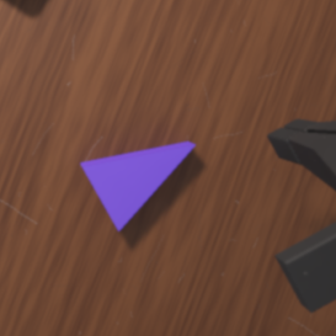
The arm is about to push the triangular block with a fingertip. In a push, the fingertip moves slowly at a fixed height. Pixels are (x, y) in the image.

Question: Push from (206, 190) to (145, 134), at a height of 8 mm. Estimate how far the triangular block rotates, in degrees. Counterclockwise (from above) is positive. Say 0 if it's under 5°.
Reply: 50
